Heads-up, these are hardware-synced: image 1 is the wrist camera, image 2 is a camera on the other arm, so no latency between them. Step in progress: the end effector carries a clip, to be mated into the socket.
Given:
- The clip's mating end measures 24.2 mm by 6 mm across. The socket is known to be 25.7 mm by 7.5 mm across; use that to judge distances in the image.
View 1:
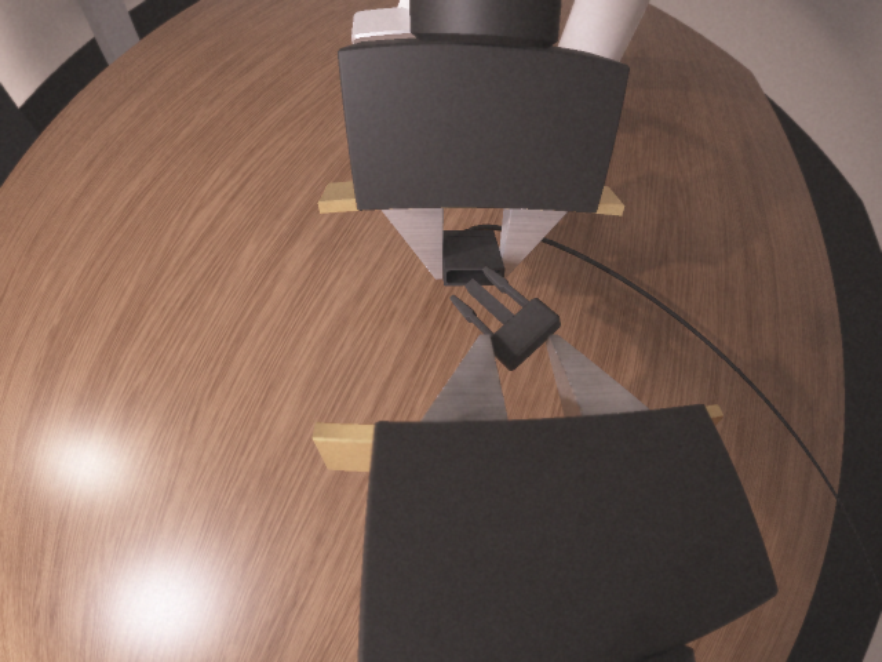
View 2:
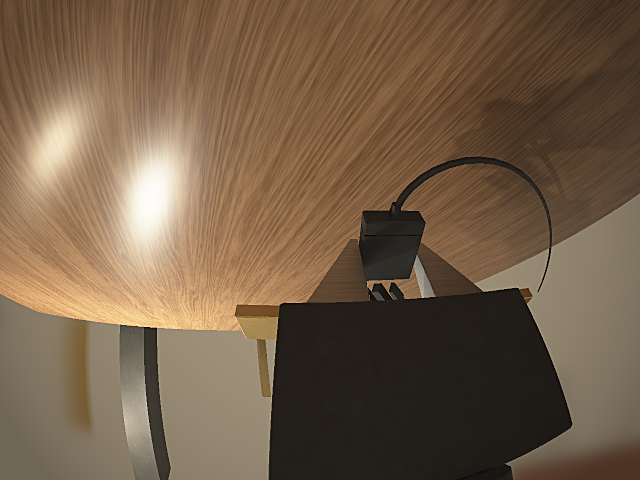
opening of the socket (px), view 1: [474, 277]
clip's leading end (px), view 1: [470, 285]
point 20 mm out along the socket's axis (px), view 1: [478, 304]
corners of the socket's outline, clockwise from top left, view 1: [446, 270], [502, 270], [500, 283], [446, 283]
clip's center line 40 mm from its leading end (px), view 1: [532, 341]
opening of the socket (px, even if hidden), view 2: [382, 273]
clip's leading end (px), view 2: [376, 287]
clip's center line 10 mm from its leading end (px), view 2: [382, 296]
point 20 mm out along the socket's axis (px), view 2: [377, 296]
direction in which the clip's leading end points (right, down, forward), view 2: [-0.54, -0.64, -0.55]
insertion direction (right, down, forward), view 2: [-0.01, -0.78, -0.62]
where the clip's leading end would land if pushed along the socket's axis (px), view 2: [378, 276]
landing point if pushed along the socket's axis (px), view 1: [468, 273]
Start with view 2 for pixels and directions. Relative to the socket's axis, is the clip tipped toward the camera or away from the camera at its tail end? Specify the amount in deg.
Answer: away, 13 degrees
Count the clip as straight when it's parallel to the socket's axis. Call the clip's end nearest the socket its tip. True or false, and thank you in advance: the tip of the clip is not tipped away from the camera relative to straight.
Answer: True
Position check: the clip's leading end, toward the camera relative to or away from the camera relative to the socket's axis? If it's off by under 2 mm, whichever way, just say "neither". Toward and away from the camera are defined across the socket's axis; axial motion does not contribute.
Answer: toward
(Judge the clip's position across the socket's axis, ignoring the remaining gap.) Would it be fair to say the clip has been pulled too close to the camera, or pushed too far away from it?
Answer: pulled
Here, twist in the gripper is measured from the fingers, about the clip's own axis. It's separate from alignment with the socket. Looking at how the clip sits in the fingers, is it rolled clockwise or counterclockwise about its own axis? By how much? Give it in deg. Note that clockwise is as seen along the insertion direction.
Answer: counterclockwise, 27 degrees
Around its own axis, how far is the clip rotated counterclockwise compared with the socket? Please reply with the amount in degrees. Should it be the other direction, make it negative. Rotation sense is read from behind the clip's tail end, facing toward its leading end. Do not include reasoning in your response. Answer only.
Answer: 26
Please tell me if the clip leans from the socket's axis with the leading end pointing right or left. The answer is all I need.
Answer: left
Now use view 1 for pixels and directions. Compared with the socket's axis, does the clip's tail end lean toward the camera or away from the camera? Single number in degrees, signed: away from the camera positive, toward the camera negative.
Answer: 8
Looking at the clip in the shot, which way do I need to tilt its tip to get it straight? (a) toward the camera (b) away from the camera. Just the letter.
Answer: b
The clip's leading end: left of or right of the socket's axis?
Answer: left
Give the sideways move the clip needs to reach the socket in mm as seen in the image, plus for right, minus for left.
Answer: +2 mm
